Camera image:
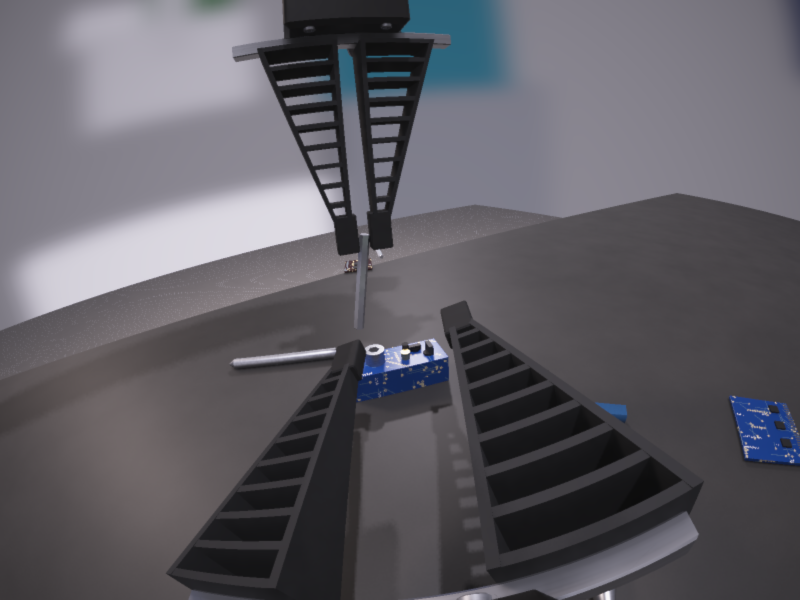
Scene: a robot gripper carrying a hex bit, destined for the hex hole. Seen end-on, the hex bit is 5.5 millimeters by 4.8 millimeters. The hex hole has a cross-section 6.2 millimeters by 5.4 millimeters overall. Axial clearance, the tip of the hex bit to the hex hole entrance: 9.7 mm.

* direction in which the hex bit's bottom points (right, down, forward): [-0.09, 0.96, 0.27]
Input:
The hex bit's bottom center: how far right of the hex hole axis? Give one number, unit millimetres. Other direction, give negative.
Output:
-6.3
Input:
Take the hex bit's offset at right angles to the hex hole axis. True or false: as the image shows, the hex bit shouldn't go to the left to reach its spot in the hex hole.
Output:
True
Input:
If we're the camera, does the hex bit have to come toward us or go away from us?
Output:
toward us
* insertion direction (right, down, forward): [0.08, 0.92, 0.37]
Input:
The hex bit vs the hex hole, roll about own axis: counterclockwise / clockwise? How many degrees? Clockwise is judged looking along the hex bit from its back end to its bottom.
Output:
Unclear from this view: probably between 22° clockwise and 22° counterclockwise. A closer look or another angle would help.
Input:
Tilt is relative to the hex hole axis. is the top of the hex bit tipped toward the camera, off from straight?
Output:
no
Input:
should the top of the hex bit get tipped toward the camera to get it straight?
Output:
yes
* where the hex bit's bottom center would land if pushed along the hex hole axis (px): (361, 343)
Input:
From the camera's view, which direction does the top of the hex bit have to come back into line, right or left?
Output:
Left
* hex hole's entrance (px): (373, 349)
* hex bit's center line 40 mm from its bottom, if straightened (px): (348, 255)
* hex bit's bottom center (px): (358, 328)
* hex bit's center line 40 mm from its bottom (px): (363, 253)
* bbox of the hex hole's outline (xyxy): [368, 346, 379, 352]
